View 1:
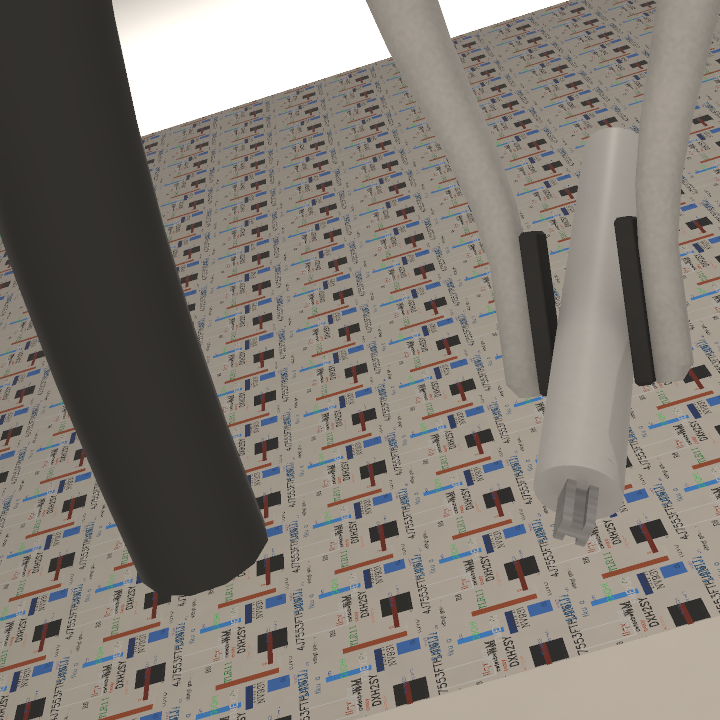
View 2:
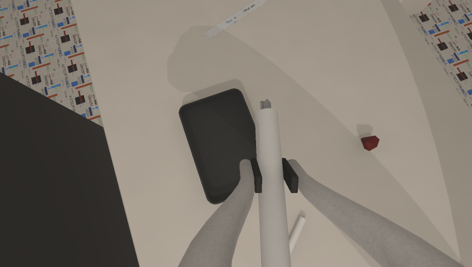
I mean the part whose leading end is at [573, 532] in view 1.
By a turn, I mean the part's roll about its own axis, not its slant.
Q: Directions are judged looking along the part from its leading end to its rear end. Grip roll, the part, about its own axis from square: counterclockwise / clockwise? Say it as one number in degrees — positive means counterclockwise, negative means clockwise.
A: -31
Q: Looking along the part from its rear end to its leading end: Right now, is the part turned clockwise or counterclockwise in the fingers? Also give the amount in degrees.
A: counterclockwise, 31 deg
